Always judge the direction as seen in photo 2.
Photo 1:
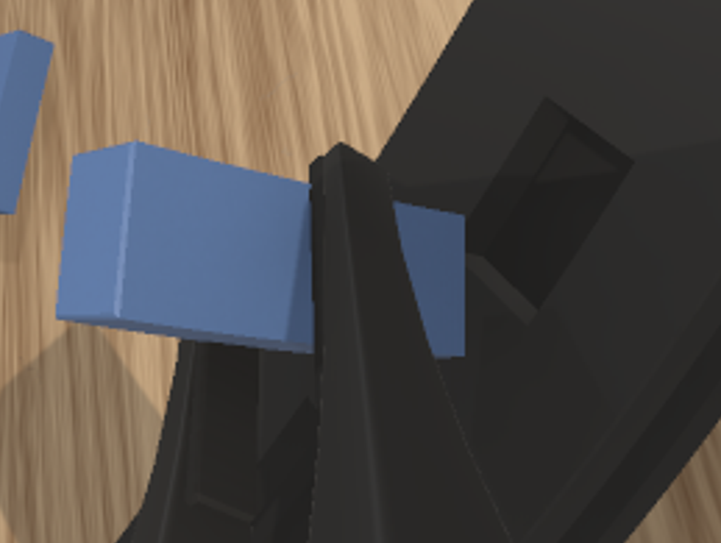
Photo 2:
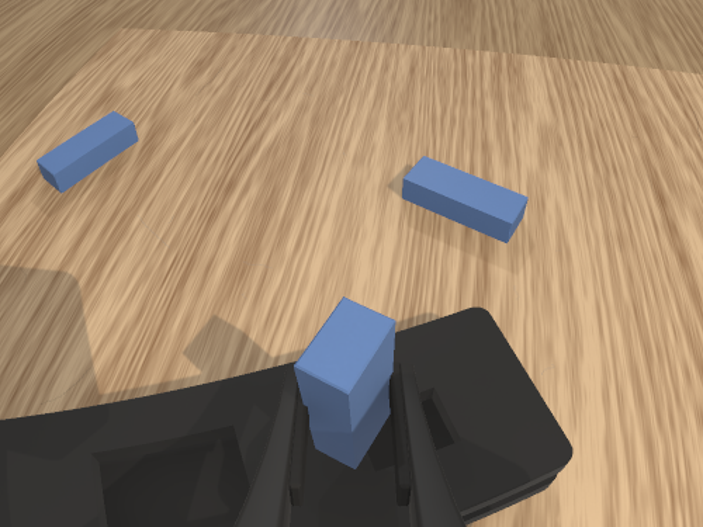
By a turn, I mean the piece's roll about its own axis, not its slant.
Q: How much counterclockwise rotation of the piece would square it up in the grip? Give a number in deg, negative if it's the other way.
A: 30
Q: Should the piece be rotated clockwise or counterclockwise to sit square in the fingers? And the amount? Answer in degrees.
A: Counterclockwise, 30 degrees
